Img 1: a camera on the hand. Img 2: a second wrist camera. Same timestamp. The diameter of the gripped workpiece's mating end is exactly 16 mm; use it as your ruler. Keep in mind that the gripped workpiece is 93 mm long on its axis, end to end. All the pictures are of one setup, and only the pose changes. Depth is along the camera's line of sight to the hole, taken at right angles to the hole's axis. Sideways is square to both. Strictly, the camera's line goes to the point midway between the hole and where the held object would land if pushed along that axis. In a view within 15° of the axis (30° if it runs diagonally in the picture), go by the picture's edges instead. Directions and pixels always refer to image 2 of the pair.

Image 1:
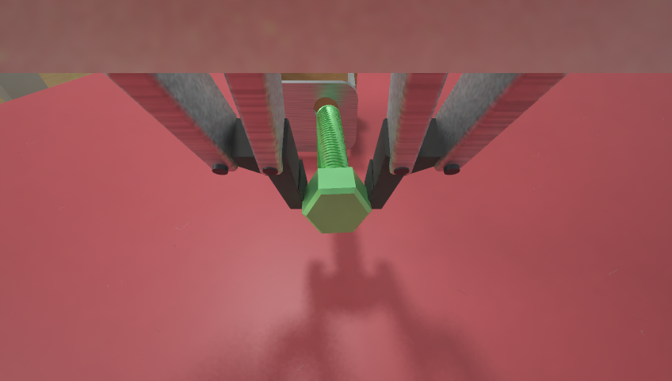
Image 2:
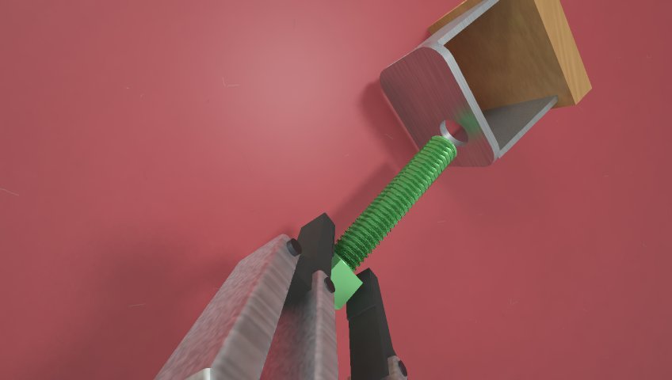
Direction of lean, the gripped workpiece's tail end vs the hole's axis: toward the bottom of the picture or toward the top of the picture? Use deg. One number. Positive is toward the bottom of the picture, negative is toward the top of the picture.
4.8
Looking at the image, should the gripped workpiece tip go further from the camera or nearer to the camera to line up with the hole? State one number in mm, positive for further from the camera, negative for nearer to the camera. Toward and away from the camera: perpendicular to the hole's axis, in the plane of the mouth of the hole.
-1.2
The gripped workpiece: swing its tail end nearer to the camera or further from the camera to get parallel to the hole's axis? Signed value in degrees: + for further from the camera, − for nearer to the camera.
2.3
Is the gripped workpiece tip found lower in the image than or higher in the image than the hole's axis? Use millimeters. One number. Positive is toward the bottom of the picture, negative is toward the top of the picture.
1.6
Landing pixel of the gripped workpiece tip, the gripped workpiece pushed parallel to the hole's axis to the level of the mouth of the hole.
(454, 136)
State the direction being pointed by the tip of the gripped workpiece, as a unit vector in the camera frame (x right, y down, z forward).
[0.68, -0.69, 0.25]

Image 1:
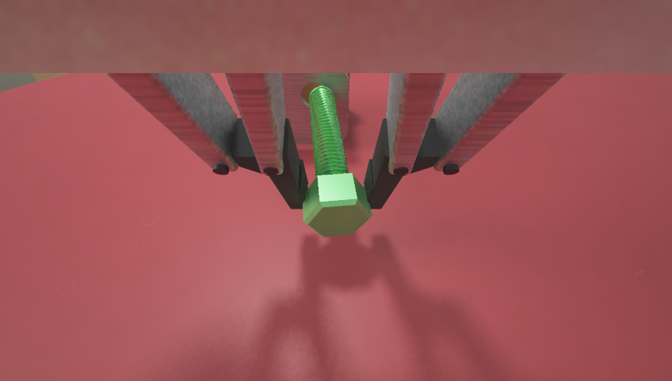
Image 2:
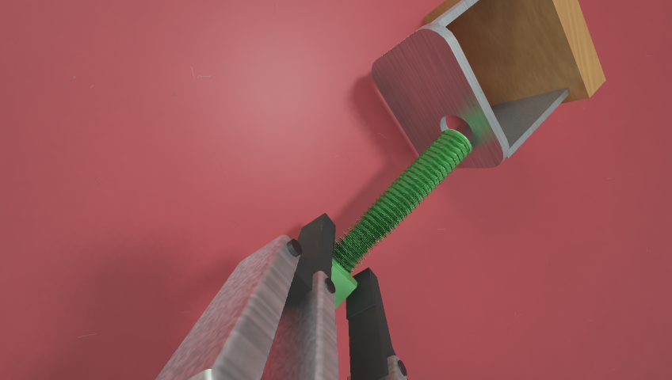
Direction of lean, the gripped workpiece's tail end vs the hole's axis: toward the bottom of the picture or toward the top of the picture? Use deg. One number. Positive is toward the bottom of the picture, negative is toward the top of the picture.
1.8
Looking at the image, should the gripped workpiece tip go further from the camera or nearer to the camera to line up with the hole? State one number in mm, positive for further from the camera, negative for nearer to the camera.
-2.2
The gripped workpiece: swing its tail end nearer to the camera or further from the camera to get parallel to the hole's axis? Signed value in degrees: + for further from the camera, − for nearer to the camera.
-10.5
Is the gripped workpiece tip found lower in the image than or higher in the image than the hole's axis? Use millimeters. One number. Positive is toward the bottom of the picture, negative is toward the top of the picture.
3.9
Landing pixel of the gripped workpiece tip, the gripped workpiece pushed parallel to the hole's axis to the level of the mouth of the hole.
(459, 138)
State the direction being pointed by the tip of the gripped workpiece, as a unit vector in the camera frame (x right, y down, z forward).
[0.71, -0.70, 0.06]

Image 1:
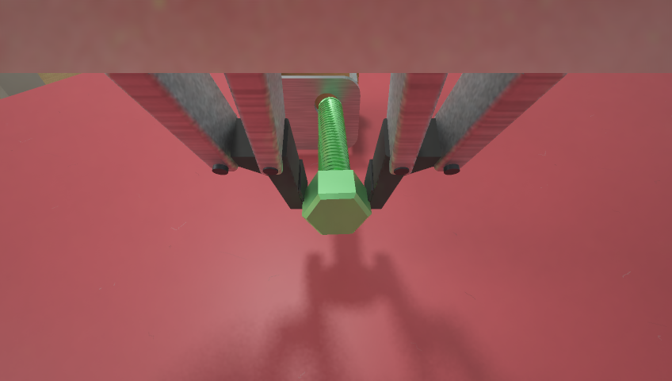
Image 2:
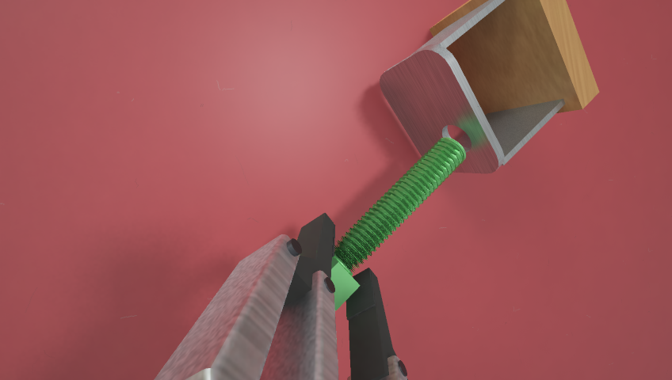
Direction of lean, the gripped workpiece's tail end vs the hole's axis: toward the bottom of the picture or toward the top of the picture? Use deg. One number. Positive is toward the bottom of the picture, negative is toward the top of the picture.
2.1
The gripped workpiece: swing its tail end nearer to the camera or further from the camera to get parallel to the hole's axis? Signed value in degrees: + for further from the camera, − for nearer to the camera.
-1.4
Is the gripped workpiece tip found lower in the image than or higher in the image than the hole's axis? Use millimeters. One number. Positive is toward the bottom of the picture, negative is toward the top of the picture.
2.4
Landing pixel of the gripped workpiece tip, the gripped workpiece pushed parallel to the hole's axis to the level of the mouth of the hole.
(459, 142)
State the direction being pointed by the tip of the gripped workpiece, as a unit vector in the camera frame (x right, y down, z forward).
[0.72, -0.67, 0.19]

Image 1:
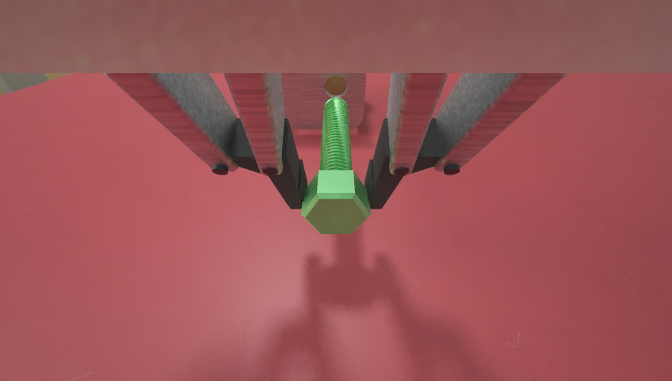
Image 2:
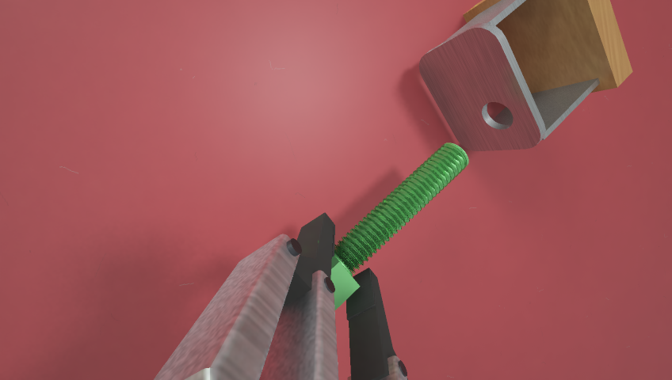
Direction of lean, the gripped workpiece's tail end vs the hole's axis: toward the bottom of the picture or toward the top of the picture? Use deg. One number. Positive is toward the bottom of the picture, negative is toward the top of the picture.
0.0
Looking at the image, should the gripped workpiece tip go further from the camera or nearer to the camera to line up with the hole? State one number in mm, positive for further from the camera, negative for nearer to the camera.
0.0
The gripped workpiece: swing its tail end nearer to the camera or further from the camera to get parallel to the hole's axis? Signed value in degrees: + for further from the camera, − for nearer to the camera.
0.0
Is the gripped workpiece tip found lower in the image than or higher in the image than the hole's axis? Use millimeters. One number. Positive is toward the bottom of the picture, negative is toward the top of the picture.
0.0
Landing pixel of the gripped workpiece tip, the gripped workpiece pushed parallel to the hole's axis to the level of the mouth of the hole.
(496, 116)
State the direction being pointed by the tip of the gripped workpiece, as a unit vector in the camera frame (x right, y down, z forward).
[0.74, -0.64, 0.20]

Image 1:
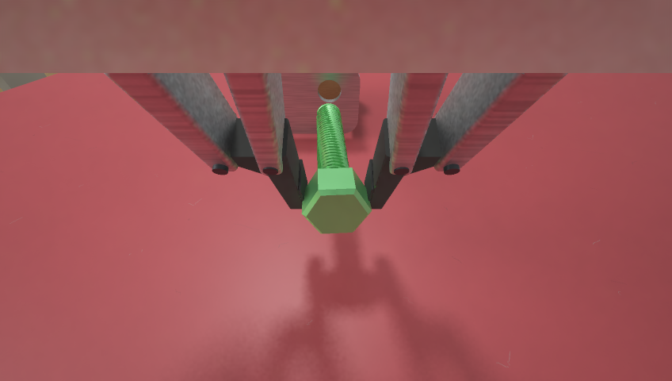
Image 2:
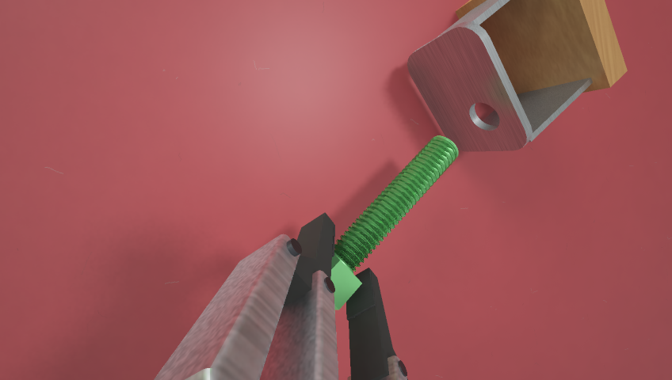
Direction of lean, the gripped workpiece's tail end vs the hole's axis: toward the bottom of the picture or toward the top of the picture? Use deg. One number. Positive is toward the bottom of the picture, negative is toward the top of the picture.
5.0
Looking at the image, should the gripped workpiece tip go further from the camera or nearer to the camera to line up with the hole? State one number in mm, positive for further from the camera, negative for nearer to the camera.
-3.0
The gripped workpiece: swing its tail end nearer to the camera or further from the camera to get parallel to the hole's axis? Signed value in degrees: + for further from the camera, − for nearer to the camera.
3.2
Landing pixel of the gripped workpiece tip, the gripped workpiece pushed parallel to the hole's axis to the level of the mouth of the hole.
(478, 117)
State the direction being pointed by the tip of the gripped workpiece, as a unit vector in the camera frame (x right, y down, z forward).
[0.69, -0.69, 0.24]

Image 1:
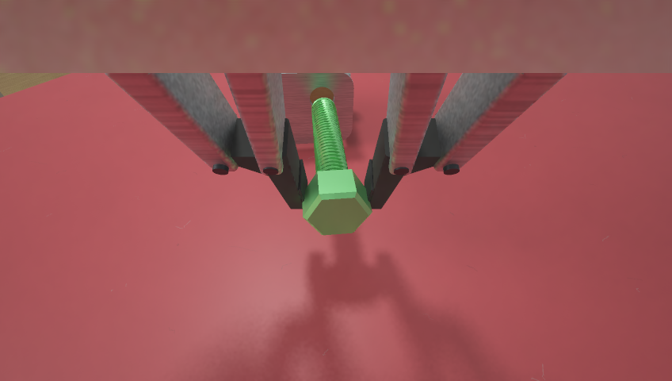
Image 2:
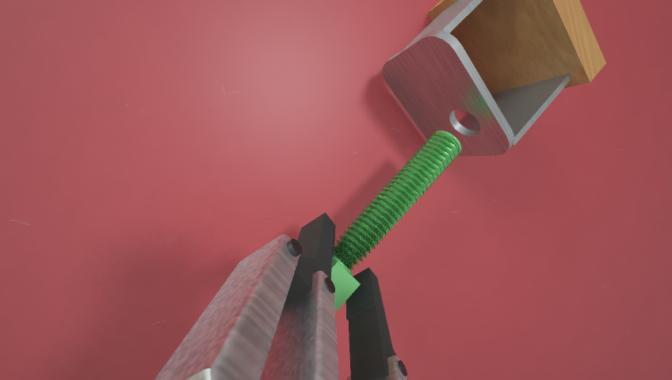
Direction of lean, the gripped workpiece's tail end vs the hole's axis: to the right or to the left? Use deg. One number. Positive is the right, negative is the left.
0.4
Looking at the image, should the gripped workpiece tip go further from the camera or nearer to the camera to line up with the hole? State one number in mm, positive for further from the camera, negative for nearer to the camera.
-0.2
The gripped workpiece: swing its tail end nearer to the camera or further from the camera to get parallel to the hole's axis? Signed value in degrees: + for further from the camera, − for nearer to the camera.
-0.1
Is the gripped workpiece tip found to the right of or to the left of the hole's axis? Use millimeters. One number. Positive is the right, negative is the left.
0.3
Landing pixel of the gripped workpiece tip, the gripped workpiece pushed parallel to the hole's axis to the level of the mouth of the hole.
(464, 123)
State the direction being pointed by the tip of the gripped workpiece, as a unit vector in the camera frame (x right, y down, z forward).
[0.68, -0.71, 0.17]
